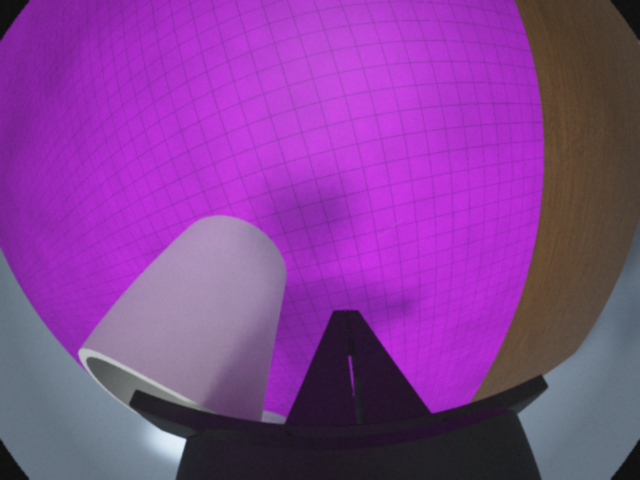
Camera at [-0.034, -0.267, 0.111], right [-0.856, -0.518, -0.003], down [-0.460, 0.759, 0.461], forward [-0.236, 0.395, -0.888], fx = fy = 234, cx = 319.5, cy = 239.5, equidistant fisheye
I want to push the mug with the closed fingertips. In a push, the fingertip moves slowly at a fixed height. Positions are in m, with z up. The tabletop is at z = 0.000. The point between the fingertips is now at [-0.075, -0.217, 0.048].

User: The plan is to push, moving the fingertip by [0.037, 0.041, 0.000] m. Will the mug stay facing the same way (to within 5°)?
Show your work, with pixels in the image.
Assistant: The push goes from [345, 314] to [222, 335].
In the image, it goes mostly left.
The center of mass is at [210, 326]. Projected to the push's height, it's at [205, 338].
The push's line passes through the center of mass.
Pushing left, through the center of mass, slides it with almost no turn.
Answer: Yes.

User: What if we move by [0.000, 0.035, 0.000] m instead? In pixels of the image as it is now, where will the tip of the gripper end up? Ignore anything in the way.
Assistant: [300, 358]

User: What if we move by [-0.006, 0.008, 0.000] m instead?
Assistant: [346, 331]
